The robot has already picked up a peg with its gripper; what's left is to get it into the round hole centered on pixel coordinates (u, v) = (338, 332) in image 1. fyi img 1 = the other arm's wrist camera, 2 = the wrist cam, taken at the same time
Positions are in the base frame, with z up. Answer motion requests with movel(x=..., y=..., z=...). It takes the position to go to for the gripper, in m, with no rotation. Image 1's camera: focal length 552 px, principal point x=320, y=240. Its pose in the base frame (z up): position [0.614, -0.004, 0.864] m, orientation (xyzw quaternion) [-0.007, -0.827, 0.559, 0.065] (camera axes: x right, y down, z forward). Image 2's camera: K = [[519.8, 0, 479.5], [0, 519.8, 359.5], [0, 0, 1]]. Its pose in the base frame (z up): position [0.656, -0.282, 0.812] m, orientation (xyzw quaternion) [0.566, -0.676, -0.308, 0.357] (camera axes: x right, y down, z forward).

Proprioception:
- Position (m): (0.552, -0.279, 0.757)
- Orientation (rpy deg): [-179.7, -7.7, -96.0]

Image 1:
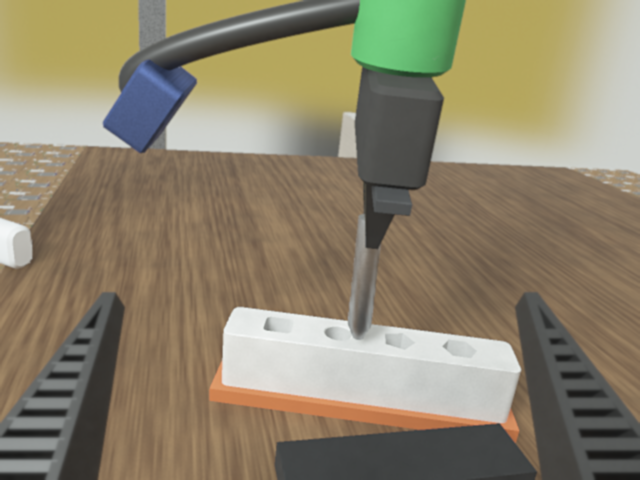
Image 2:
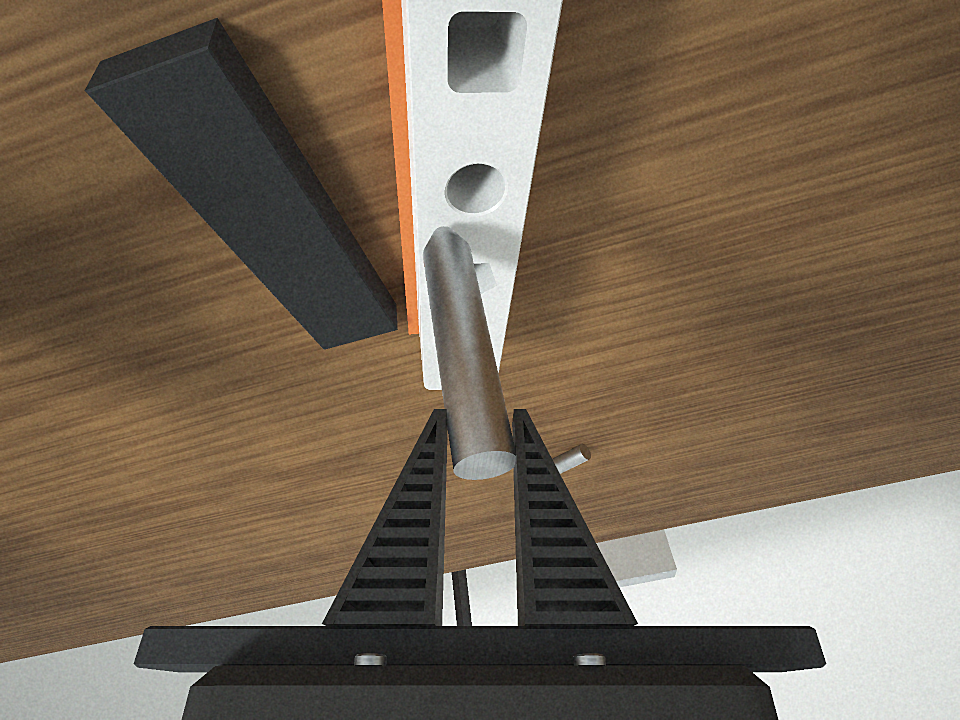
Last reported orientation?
[-179.7, -7.7, -96.0]
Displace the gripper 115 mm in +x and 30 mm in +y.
movel(x=0.667, y=-0.249, z=0.757)
